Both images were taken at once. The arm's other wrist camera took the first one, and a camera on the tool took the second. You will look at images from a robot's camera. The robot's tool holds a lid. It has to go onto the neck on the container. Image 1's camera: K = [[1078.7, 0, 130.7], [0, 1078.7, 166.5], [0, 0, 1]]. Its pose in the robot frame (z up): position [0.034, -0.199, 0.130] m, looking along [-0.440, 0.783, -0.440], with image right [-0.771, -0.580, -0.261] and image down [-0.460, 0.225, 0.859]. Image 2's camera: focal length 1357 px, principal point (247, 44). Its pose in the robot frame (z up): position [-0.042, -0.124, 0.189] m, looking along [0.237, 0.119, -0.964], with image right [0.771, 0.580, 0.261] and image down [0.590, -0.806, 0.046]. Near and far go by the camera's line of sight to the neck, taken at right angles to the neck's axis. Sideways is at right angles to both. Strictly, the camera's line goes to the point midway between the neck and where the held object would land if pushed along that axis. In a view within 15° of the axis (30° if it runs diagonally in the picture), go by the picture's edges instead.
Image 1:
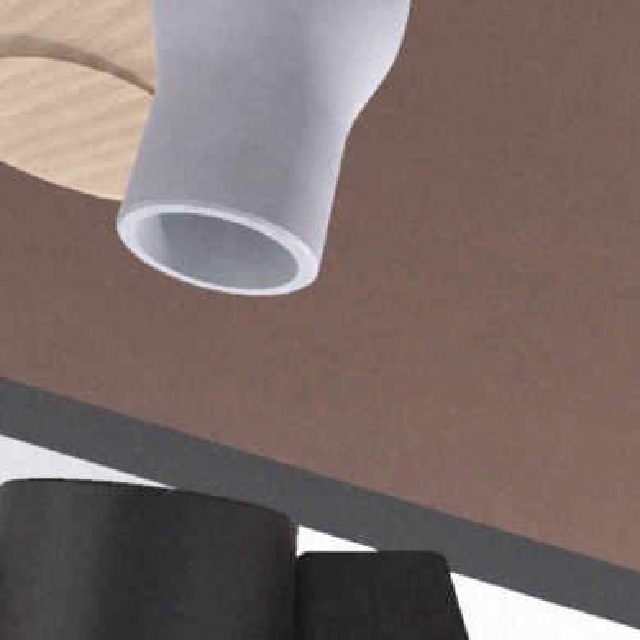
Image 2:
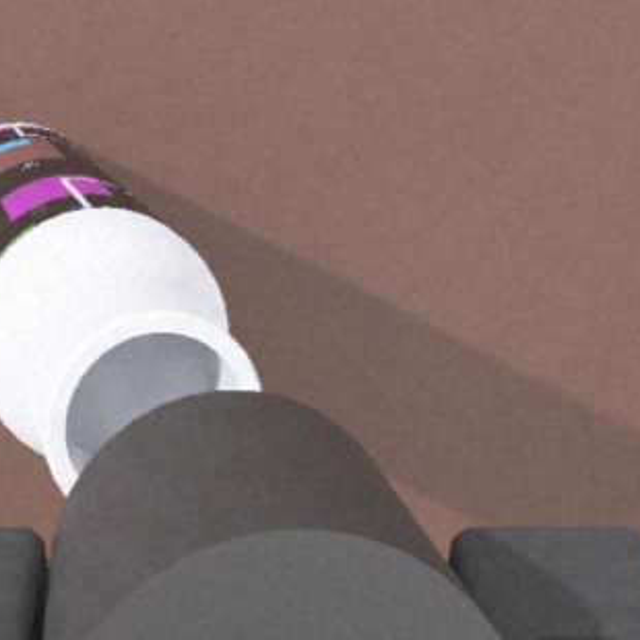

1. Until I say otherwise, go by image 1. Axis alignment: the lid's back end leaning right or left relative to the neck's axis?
Right
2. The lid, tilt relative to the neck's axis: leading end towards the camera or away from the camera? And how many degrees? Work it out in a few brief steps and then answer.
If it were straight, the lid would be seen about 80° from end-on
It's seen about 83° from end-on
Its back end leans 83 - 80 = 3° away from the camera, so its leading end points towards the camera
Final answer: Towards, 3°
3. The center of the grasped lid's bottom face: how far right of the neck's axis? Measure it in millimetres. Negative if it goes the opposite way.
-0.2
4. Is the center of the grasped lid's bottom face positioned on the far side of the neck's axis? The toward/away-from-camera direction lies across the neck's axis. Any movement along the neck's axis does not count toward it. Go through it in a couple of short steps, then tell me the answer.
Image 1: leading end at (147, 505), neck at (214, 253)
Image 2: leading end at (228, 567), neck at (156, 423)
Let g be the gap along the axis, d the offset away from image 1's camera, and s the offset to the right in image 1
s ≈ -0.2 mm
In image 1 it looks 17.0 mm out along the axis: 0.92 g + 0.39 d = 17.0
In image 2 it looks 8.6 mm out along the axis: 0.36 g - 0.79 d - 0.5 s = 8.6
Solving: g = 19.3 mm, d = -2.0 mm
Final answer: No
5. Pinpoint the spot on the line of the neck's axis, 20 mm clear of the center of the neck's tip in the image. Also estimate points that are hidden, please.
(146, 521)
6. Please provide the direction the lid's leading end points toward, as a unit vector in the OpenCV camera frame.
[0.12, -0.91, 0.40]
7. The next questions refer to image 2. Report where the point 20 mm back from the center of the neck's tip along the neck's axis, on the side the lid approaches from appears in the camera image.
(229, 538)
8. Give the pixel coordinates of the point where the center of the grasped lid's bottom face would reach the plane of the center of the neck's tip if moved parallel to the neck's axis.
(159, 450)
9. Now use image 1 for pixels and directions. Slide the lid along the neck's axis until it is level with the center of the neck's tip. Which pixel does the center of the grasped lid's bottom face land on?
(214, 242)
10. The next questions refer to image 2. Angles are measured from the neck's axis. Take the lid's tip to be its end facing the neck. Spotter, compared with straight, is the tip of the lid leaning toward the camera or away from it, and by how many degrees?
Away from the camera, 7°
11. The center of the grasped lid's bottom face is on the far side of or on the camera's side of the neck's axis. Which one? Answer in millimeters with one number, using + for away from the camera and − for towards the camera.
+1.7
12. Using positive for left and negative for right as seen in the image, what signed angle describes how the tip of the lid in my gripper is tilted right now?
-5°
